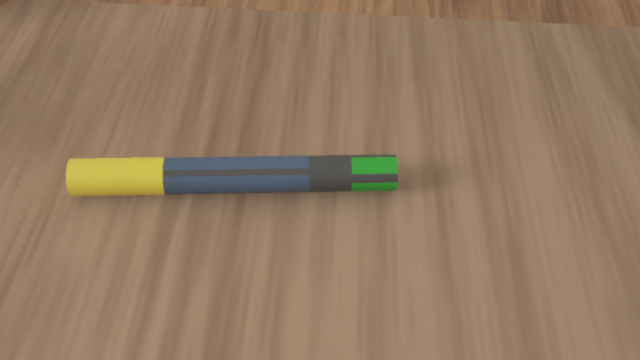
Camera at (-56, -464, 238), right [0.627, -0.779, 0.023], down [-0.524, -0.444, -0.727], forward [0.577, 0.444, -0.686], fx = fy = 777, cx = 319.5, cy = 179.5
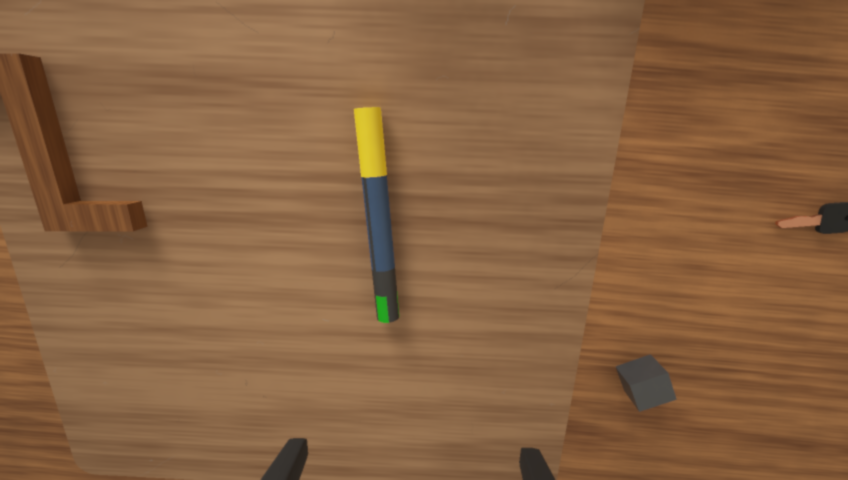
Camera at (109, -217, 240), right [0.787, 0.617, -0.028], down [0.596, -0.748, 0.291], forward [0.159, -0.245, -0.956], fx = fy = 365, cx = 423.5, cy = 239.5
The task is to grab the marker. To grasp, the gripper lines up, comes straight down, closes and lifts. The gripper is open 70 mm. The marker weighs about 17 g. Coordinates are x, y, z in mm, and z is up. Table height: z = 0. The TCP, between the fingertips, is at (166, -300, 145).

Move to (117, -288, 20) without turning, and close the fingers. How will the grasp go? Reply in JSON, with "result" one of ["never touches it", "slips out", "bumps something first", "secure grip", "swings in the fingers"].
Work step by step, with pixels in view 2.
Open fingertips: (318, 229) and (430, 232)
Their height above the table: 20 mm
Way in: clear.
Between the pads: nothing. They close 4 mm short of it.
Answer: {"result": "never touches it"}
